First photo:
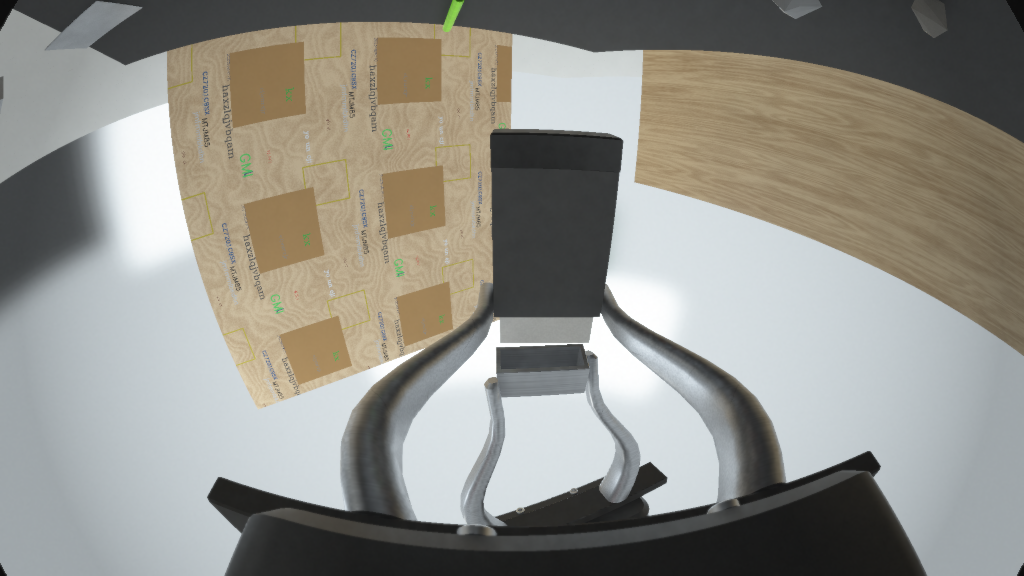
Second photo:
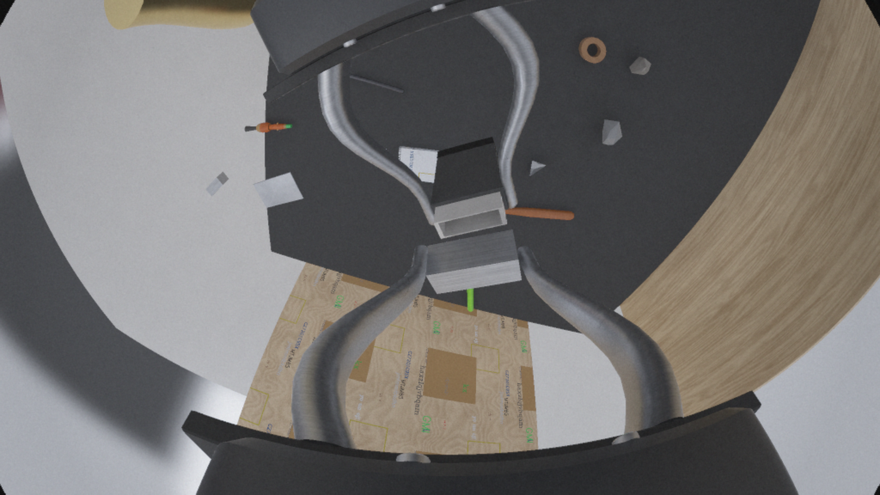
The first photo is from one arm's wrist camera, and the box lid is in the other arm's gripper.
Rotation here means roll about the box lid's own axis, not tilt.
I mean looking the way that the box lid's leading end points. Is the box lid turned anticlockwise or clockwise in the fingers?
Anticlockwise
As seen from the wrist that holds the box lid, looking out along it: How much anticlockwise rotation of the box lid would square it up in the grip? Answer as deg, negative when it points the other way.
-17
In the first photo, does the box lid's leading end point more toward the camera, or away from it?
Toward
